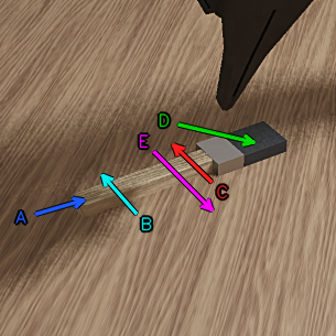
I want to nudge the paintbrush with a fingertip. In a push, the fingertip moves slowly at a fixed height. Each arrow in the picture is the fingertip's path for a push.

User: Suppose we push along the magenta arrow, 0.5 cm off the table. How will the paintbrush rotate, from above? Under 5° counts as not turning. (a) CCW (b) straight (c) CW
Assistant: a
